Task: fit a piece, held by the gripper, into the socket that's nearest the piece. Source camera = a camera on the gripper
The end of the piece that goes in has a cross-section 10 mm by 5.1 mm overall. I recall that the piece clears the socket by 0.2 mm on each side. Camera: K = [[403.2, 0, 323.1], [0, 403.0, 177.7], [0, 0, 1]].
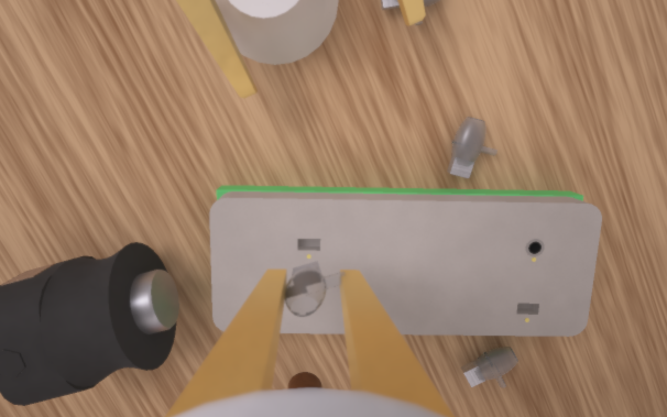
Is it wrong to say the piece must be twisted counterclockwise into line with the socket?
Yes
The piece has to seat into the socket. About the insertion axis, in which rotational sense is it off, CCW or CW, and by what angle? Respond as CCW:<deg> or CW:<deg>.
CCW:18
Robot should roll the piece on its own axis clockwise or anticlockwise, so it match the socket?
clockwise
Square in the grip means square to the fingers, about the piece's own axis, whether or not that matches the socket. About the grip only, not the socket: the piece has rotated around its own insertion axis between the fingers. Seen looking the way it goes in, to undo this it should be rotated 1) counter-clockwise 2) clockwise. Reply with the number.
2
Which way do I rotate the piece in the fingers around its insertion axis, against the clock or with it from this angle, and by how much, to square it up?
With the clock, 18°
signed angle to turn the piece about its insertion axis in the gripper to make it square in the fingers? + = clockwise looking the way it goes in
+18°
